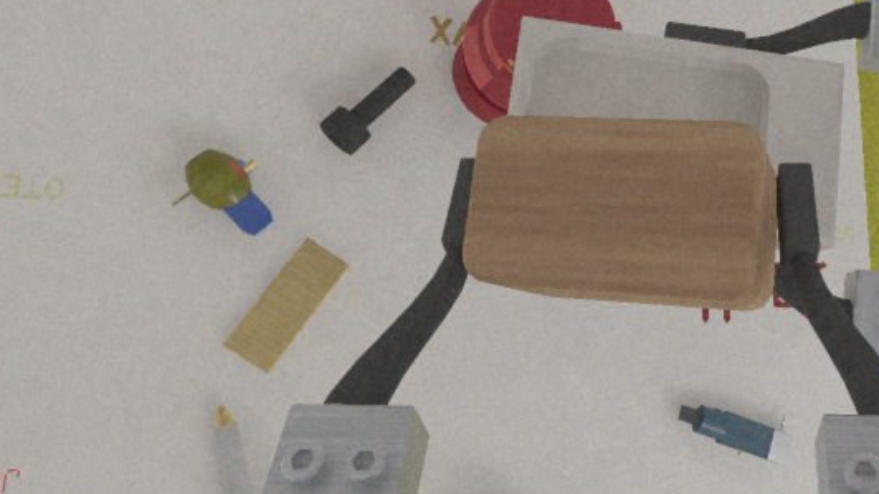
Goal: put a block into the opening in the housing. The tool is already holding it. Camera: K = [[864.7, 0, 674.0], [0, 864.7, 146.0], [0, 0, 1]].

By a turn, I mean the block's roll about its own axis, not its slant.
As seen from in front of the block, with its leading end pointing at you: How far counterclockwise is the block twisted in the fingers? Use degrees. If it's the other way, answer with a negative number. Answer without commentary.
3.8
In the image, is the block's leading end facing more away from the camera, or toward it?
Away
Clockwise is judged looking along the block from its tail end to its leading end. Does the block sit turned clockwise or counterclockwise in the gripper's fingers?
Clockwise
